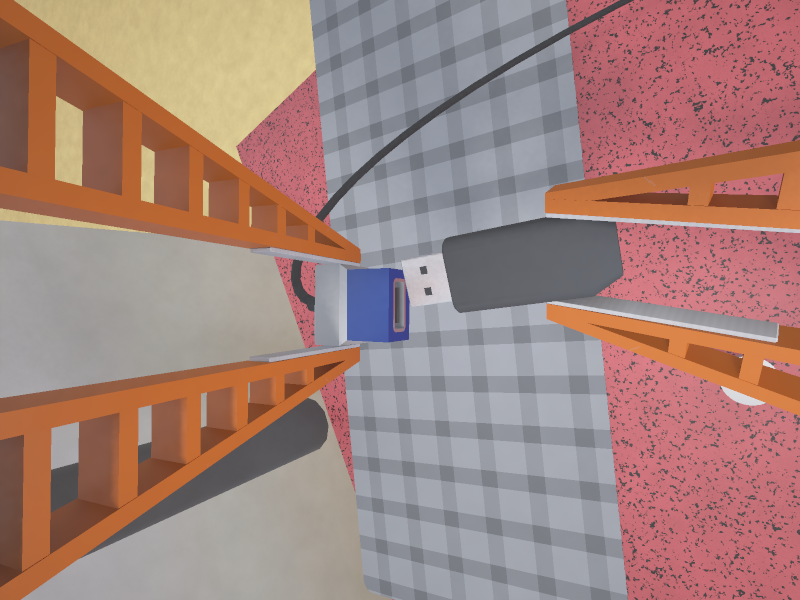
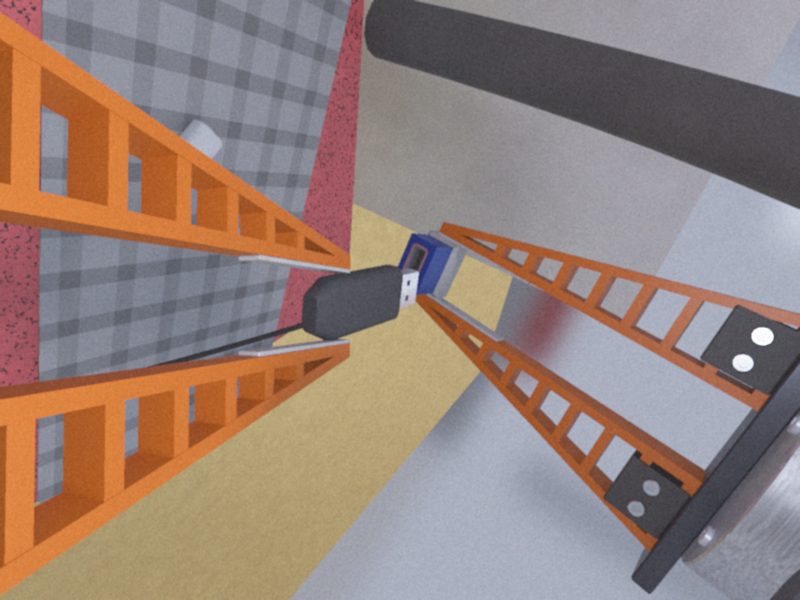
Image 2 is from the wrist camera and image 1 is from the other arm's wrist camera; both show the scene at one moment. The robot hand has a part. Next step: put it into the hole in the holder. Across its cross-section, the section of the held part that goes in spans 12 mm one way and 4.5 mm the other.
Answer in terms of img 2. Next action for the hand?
Tilt the part's tail end 6.3° up in the image and 3.7° towards the camera, pivoting on its leading end. Twist it 14.1° clockwise, as seen from its tail end. Shift the part 7.9 mm up in the image and 2.4 mm away from the camera. Then guide it straight in.
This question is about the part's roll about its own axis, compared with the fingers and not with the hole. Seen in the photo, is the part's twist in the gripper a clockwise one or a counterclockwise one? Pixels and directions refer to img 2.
It's a clockwise twist.
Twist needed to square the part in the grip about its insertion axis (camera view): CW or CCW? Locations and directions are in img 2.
CCW
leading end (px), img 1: (408, 282)
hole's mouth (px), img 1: (399, 305)
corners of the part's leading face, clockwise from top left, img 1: (399, 260), (407, 257), (417, 303), (410, 307)
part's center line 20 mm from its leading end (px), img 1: (485, 269)
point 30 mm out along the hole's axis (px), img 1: (510, 305)
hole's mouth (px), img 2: (413, 263)
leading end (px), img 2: (411, 286)
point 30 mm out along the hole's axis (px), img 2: (363, 263)
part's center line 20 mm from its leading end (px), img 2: (375, 295)
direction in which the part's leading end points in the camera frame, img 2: [0.59, -0.17, 0.79]
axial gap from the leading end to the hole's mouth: 5.9 mm
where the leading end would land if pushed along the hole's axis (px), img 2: (420, 285)
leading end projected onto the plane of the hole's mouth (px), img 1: (388, 282)
